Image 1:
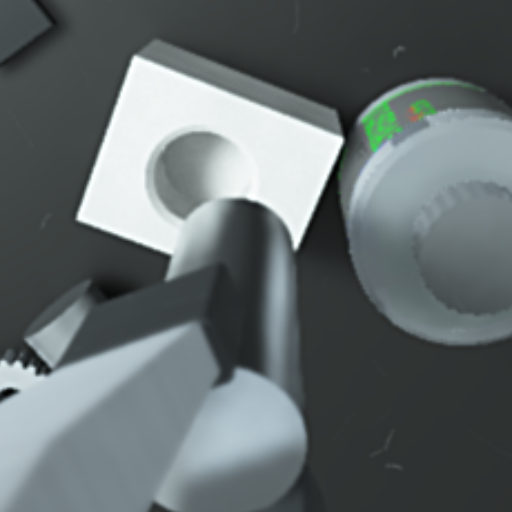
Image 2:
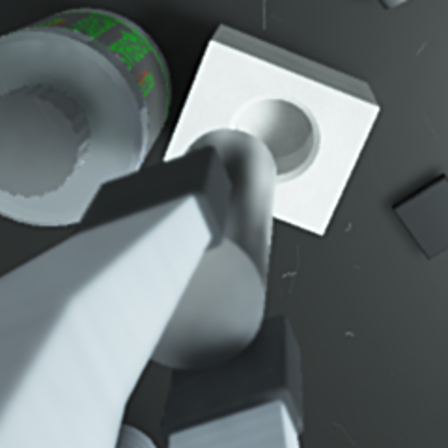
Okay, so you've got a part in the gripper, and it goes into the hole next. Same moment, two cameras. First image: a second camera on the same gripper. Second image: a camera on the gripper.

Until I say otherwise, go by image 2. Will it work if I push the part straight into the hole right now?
No. Tilt the part's rear end 2 deg farther from the camera, pivoting on its leading end. Move the part 11.3 mm right and 1.8 mm farther from the camera. Then push it straight in.

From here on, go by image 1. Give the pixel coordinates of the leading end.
(235,252)

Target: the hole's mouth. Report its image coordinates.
(201,180)

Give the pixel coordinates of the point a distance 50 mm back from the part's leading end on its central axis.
(222,378)

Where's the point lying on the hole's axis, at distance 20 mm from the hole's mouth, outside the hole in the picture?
(193,204)

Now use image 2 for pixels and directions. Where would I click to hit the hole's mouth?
(273,139)

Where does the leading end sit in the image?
(227,175)

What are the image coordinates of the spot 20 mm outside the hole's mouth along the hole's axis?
(272,160)

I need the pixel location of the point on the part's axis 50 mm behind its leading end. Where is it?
(201,256)

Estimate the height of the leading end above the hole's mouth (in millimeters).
42.7 mm

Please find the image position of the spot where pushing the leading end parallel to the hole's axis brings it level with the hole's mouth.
(238,128)

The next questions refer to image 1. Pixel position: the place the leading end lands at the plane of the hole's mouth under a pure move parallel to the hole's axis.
(244,193)
